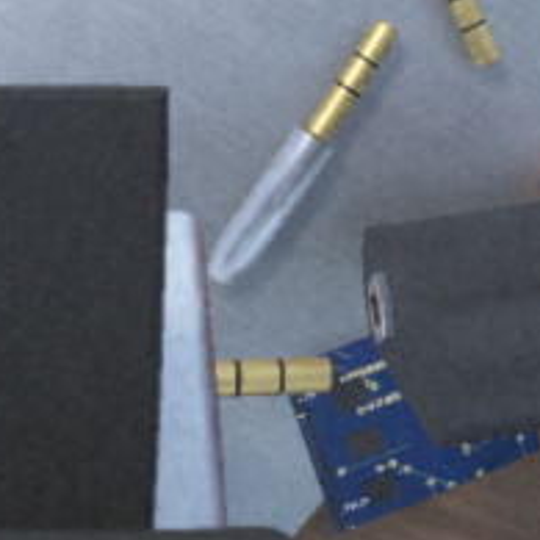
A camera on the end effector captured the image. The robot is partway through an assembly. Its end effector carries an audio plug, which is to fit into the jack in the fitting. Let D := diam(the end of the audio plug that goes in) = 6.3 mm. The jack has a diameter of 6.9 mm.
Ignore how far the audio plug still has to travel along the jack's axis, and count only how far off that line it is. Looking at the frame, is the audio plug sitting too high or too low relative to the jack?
Too low
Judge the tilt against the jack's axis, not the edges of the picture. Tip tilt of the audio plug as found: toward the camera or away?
As found, the tip is tilted 9° away from the camera.
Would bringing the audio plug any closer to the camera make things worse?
Yes
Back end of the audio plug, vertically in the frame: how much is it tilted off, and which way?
5°, up
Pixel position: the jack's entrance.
(375, 309)
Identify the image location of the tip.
(331, 374)
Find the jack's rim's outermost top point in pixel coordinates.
(373, 291)
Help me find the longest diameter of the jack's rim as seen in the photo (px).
36 px
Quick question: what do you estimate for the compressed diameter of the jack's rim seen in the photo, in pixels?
6 px
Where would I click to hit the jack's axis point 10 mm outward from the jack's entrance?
(323, 316)
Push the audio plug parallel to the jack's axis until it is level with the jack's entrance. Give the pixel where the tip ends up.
(396, 364)
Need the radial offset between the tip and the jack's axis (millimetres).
18 mm
